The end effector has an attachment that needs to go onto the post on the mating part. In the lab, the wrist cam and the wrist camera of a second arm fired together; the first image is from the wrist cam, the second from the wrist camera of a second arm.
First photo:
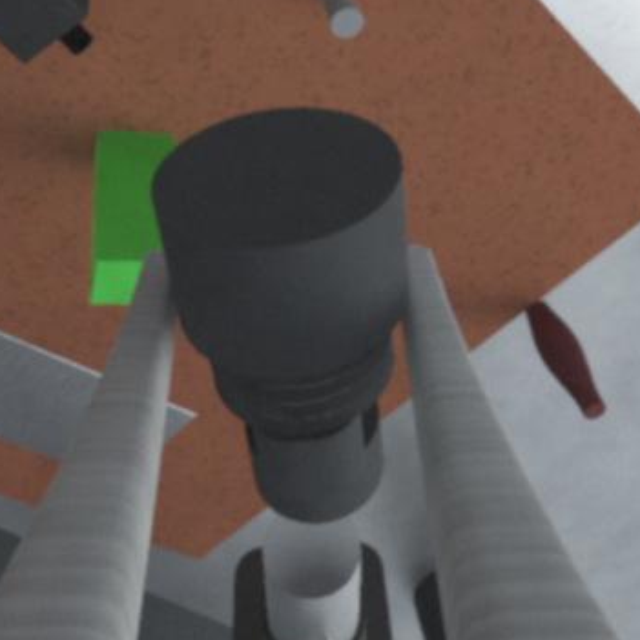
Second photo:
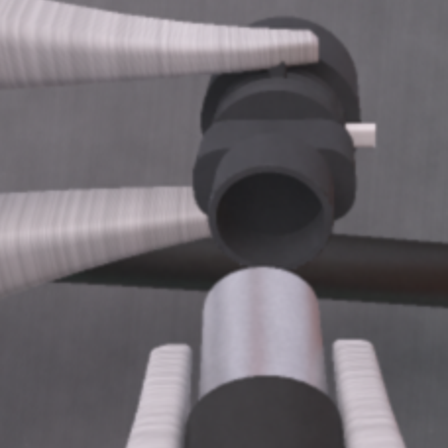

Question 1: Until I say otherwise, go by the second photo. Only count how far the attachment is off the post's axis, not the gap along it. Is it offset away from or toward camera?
Toward
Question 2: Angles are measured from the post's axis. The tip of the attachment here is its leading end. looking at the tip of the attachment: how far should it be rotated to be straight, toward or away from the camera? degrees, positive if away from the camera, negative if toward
+5°
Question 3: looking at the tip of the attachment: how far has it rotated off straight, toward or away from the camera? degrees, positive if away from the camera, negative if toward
-5°
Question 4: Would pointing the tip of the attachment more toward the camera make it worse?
Yes
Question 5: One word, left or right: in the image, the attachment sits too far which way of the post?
right
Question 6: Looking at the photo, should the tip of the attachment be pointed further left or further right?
It should be pointed further right.
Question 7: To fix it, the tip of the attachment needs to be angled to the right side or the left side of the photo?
It needs to be angled to the right side.
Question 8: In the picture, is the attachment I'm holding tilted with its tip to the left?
Yes
